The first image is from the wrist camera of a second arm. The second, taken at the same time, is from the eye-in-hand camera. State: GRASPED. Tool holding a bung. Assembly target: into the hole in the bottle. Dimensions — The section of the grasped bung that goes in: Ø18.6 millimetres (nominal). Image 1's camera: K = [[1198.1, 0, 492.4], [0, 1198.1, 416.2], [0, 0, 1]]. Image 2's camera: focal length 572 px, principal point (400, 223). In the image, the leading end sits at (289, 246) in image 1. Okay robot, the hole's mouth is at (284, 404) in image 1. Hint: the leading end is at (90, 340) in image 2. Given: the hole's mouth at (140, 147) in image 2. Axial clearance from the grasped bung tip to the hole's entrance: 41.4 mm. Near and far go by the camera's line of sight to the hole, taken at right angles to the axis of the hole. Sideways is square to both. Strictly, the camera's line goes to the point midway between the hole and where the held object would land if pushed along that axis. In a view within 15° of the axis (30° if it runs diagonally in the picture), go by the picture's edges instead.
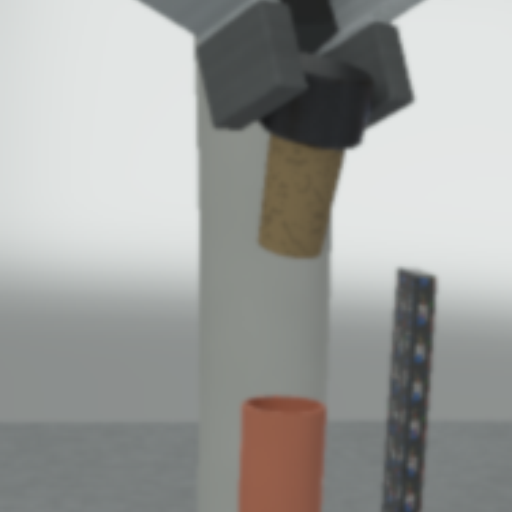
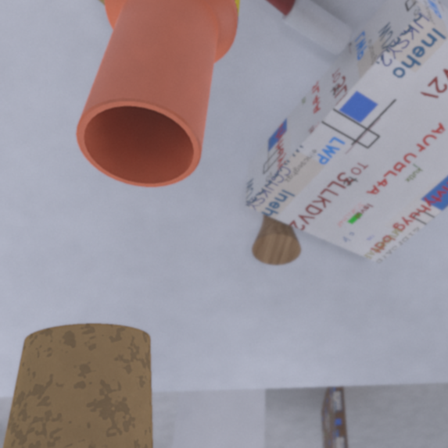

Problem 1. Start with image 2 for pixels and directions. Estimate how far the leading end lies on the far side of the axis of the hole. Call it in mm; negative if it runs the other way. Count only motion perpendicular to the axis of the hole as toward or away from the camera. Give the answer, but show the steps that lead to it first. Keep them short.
Image 2: leading end at (90, 340), hole at (140, 147)
Image 1: leading end at (289, 246), hole at (284, 404)
Let g be the gap along the axis, d the offset away from image 2's camera, and s the offset to the right in image 2
s ≈ -0.3 mm
In image 2 it looks 29.2 mm out along the axis: 0.67 g + 0.74 d = 29.2
In image 1 it looks 40.0 mm out along the axis: 0.98 g - 0.21 d - 0.02 s = 40.0
Solving: g = 41.3 mm, d = 2.1 mm
Answer: +2.1
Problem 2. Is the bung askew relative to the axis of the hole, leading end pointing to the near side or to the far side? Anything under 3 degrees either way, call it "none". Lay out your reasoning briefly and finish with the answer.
If it were straight, the bung would be seen about 60° from end-on
It's seen about 73° from end-on
Its tail end leans 73 - 60 = 13° to the far side, so its leading end points to the near side
Answer: Near side
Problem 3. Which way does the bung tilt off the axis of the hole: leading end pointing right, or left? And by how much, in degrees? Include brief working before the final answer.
Leading end at (90, 340)
10 mm back along its center line: (84, 411)
If it were straight, that would be at (73, 405)
The difference has a component of 11.8 px right
At about 8.21 px/mm, that's 11.8 / 8.21 = 1.4 mm
Its tail end leans asin(1.4 / 10) = 8° that way, so its leading end points left
Answer: Left, 8 degrees
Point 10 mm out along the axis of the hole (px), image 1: (286, 366)
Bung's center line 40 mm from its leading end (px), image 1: (317, 91)
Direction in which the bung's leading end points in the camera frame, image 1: [-0.24, 0.88, 0.42]
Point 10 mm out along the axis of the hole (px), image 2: (131, 183)
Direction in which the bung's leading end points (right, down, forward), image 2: [-0.15, -0.89, 0.43]
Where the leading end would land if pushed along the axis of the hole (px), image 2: (137, 154)
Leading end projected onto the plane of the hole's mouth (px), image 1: (283, 405)
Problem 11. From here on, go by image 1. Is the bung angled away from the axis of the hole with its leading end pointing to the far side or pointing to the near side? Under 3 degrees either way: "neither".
Far side
